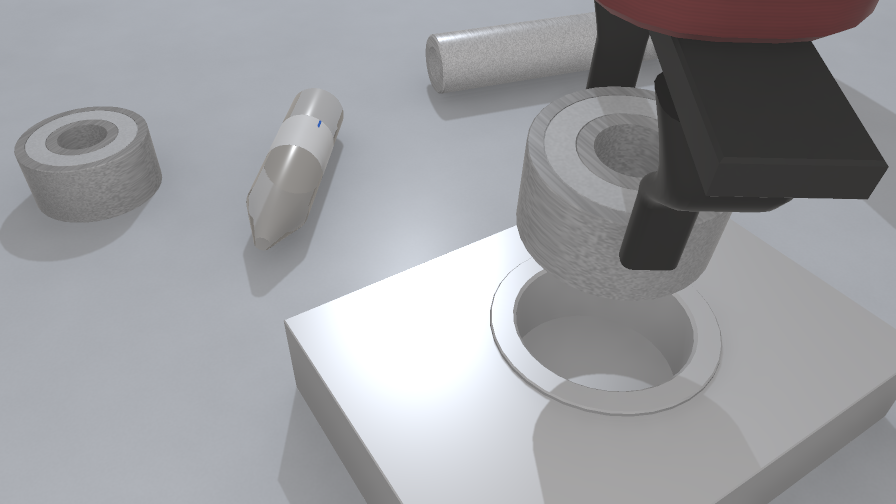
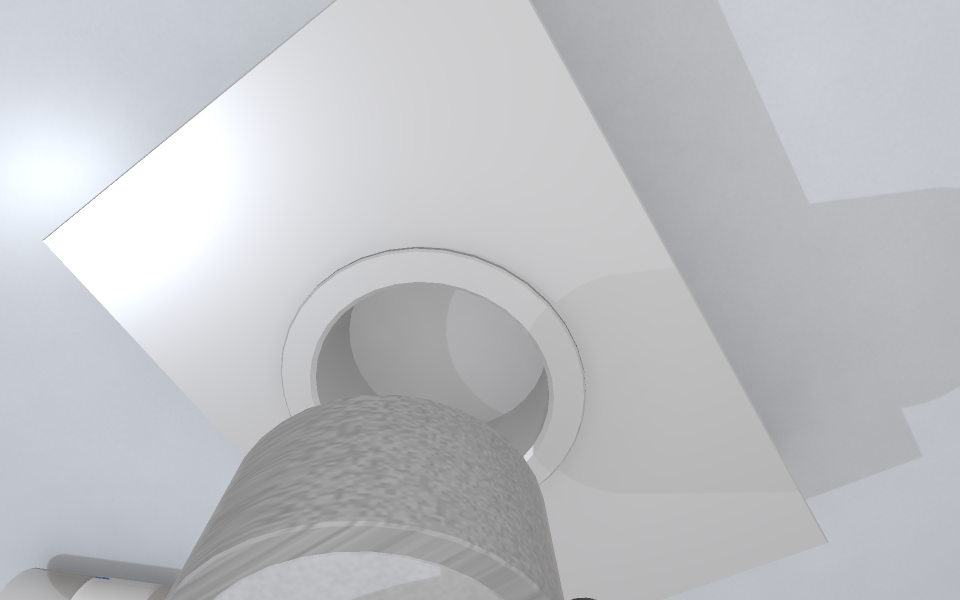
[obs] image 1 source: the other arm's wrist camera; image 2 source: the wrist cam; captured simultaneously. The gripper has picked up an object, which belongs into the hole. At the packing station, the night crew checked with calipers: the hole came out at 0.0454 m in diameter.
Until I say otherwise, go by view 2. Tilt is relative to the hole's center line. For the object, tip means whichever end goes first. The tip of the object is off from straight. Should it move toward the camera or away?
toward

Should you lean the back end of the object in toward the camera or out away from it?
away

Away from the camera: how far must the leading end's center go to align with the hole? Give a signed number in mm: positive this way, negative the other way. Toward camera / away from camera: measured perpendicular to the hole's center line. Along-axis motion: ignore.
-2.6

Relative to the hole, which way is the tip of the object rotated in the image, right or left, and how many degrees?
Left, 7 degrees

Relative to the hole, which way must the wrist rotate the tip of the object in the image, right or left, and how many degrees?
Right, 7 degrees
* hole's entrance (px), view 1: [604, 319]
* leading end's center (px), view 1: [613, 223]
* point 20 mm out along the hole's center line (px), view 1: [617, 261]
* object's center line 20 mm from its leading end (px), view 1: [632, 157]
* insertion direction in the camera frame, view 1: [-0.01, 0.76, 0.65]
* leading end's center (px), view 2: [388, 531]
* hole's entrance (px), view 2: [429, 396]
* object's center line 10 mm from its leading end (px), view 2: [379, 591]
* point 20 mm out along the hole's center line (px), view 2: [407, 465]
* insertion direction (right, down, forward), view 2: [0.09, -0.39, 0.92]
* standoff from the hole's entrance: 31.1 mm
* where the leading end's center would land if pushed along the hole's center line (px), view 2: [427, 407]
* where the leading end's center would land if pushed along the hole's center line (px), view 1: [594, 317]

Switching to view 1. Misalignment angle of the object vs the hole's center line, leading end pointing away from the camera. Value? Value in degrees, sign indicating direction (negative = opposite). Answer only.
7
